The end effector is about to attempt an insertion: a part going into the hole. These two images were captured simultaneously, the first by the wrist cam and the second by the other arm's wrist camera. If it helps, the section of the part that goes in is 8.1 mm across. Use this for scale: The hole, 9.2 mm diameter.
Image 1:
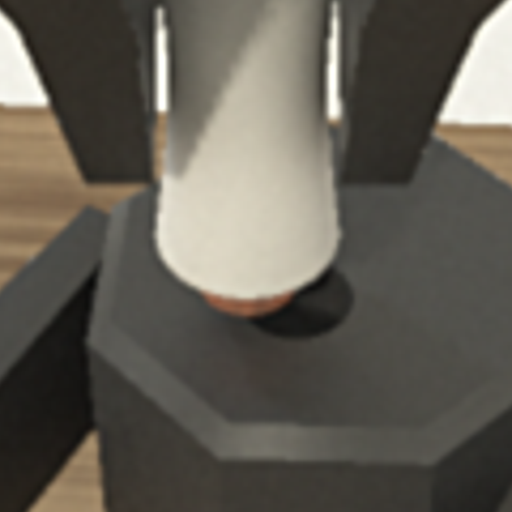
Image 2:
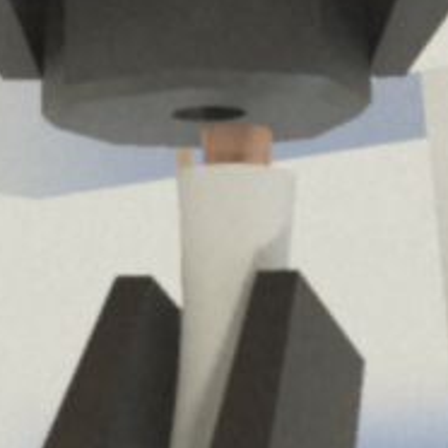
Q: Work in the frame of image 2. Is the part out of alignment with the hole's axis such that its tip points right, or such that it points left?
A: right
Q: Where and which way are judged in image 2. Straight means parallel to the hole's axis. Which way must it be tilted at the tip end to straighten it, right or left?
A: left
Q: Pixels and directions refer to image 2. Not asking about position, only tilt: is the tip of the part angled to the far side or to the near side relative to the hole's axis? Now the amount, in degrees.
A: 1° to the far side
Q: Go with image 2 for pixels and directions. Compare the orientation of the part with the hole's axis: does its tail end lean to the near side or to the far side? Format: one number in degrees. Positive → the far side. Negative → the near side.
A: -1
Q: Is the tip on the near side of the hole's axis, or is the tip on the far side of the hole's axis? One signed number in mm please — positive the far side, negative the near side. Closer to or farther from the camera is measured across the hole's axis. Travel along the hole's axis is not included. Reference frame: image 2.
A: -2
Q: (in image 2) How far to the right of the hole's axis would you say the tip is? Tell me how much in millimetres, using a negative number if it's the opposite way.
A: 3
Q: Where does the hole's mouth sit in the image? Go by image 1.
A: [296, 297]
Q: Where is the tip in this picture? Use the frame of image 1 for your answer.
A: [247, 279]
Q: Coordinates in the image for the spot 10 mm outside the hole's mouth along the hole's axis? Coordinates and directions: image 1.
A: [295, 204]
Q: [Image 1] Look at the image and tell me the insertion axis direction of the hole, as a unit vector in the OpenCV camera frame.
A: [0.01, 0.82, 0.57]
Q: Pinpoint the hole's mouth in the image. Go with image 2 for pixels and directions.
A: [209, 114]
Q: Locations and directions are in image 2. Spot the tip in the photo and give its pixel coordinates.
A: [236, 129]
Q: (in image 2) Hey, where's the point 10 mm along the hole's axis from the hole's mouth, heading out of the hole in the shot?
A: [210, 198]
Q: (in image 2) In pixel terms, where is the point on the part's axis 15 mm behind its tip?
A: [235, 260]
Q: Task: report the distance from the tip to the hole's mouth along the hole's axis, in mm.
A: 2
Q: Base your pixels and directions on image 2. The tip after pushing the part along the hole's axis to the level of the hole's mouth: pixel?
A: [236, 109]
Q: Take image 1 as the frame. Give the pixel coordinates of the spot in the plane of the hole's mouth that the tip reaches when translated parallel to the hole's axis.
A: [248, 301]
